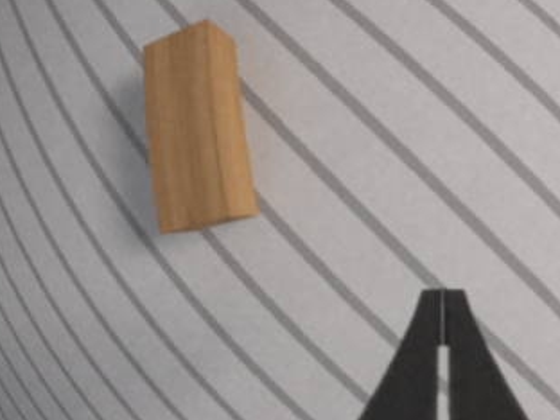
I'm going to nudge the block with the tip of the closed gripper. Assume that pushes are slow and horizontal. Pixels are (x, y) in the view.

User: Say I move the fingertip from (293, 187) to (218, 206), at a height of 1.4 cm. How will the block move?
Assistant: It slides, and turns clockwise by about 20° (seen from above).
